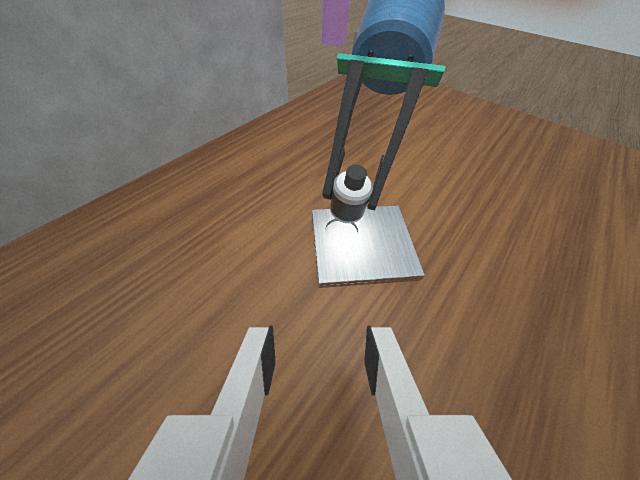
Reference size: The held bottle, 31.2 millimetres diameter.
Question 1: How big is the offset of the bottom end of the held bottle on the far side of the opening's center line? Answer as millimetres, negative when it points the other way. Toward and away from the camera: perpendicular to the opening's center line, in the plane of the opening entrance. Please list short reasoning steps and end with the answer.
Bottom at (346, 210), opening at (341, 230)
Gap along the axis ≈ 22.8 mm
Pushed straight in, it lands at (344, 225)
Its miss has a component of 5.1 px to the far side
Scale that way ≈ 0.8 px/mm
Offset = 5.1 / 0.8 = 6.4 mm
=> 6.4
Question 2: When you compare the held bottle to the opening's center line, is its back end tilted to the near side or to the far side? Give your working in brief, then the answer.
Bottom at (346, 210)
30 mm back along its center line: (352, 188)
If it were straight, that would be at (351, 185)
The difference has a component of 2.4 px to the near side
At about 0.85 px/mm, that's 2.4 / 0.85 = 2.8 mm
Its back end leans asin(2.8 / 30) = 5° that way, so its bottom points to the far side
=> near side
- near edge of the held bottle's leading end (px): (344, 222)
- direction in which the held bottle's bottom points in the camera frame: [-0.05, 0.48, 0.88]
